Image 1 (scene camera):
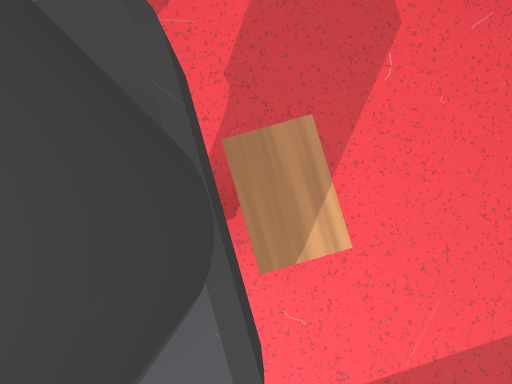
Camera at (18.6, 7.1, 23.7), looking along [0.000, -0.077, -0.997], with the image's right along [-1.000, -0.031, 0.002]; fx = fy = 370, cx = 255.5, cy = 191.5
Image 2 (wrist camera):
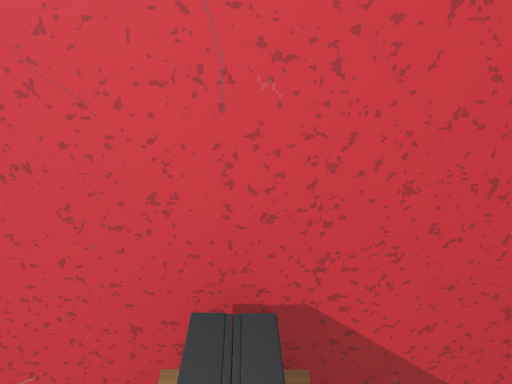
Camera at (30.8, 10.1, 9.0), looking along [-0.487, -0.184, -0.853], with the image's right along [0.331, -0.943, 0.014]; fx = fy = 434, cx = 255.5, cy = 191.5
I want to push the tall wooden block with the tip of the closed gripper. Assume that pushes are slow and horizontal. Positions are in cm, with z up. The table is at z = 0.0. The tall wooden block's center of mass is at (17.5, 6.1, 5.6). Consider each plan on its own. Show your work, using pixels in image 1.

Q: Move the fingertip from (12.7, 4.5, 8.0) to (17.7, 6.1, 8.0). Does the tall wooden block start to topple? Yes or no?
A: Center of mass: (276, 201)
Path: (393, 165) to (277, 198)
The push is 8.0 cm up, and the edge of the base is 1.6 cm past the center of mass.
Tipping takes table friction over about 0.2, and most tables have more.
Answer: Yes

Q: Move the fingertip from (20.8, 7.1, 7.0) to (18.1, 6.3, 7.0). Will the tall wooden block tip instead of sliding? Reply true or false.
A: Center of mass: (276, 201)
Path: (206, 220) to (266, 203)
The push is 7.0 cm up, and the edge of the base is 1.6 cm past the center of mass.
Tipping takes table friction over about 0.2, and most tables have more.
Answer: true
